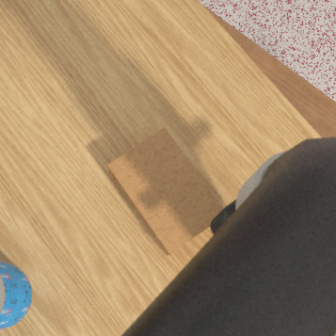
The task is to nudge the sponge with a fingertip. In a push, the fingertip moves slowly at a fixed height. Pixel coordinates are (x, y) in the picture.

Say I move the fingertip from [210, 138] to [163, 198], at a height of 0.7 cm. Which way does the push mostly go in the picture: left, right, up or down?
down

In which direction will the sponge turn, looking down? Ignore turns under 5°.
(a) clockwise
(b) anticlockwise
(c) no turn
c
